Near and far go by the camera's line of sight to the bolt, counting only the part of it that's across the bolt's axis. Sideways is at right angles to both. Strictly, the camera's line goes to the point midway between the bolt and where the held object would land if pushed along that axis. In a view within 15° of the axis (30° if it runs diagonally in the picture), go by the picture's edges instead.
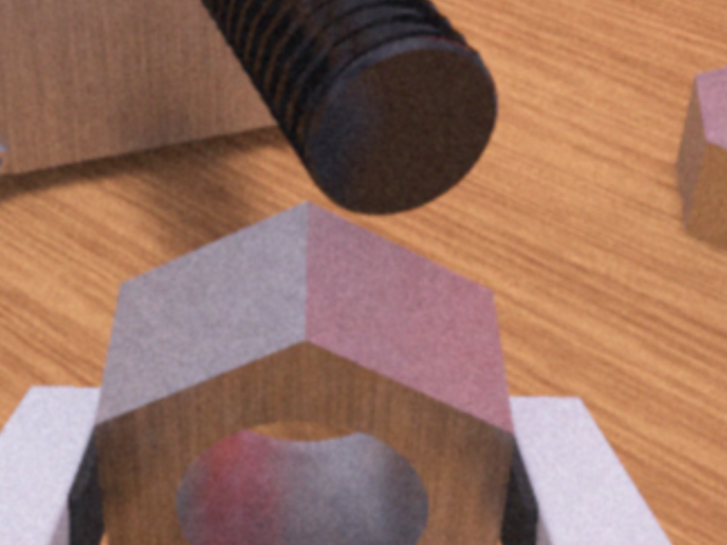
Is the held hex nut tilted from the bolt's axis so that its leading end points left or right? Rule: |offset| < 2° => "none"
right
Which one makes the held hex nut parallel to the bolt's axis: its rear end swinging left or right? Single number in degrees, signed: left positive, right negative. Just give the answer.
-18.3
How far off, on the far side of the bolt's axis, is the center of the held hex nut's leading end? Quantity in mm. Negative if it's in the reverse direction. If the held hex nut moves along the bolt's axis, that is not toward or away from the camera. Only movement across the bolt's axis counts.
8.9
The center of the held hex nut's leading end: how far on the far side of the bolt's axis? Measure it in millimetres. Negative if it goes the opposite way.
8.9
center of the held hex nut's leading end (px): [304, 363]
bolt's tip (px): [406, 134]
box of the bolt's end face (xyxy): [315, 48, 495, 214]
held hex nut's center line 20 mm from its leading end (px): [302, 507]
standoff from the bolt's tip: 13.0 mm
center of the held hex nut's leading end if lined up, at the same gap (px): [456, 200]
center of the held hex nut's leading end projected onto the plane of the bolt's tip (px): [266, 290]
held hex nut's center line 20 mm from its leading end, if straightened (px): [374, 498]
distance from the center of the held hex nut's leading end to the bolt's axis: 24.4 mm
